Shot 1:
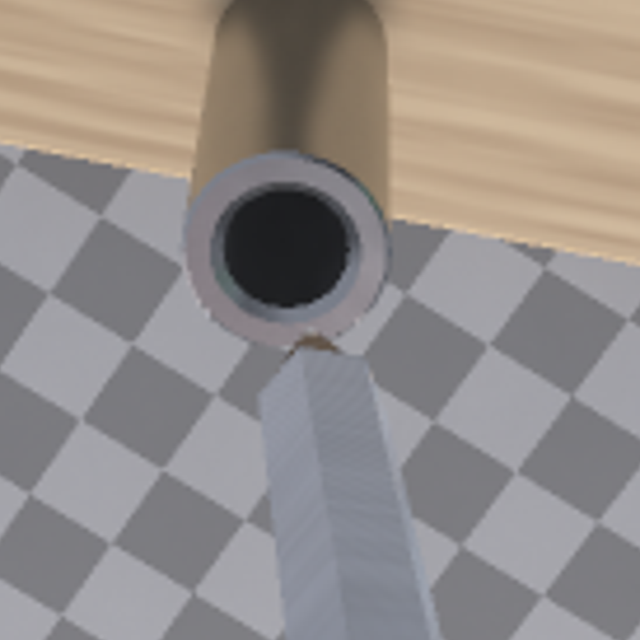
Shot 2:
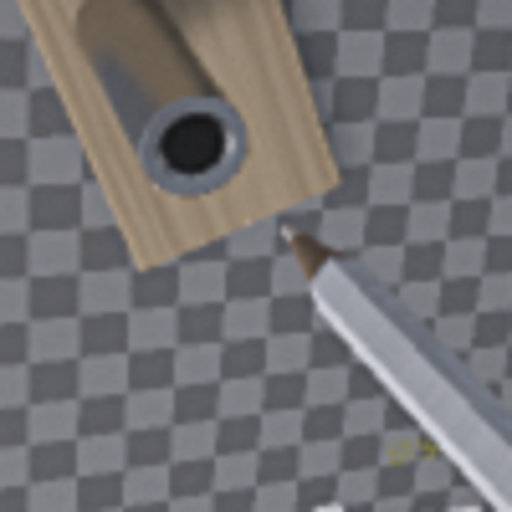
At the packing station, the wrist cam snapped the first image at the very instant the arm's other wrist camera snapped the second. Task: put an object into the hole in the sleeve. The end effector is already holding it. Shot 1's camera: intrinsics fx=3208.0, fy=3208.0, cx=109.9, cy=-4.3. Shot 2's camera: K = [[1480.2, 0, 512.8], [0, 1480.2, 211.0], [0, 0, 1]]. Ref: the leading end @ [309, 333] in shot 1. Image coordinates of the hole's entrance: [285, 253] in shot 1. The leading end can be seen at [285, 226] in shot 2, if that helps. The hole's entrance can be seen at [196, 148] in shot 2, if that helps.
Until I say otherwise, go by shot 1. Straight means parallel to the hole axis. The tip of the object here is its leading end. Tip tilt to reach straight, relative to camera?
6° toward the camera.

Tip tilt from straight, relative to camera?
6° away from the camera.

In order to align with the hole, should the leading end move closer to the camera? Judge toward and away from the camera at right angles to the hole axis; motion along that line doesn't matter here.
no

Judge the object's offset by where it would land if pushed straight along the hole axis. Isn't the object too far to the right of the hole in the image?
Yes

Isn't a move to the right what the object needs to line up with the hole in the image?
No

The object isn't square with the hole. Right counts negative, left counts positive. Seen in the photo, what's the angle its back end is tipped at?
-4°

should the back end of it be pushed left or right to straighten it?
left
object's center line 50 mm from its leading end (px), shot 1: [357, 599]
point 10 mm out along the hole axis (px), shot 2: [213, 177]
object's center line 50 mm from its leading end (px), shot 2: [475, 428]
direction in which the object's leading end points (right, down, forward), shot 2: [-0.53, -0.44, 0.73]
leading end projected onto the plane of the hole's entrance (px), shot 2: [230, 143]
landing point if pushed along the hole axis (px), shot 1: [316, 198]
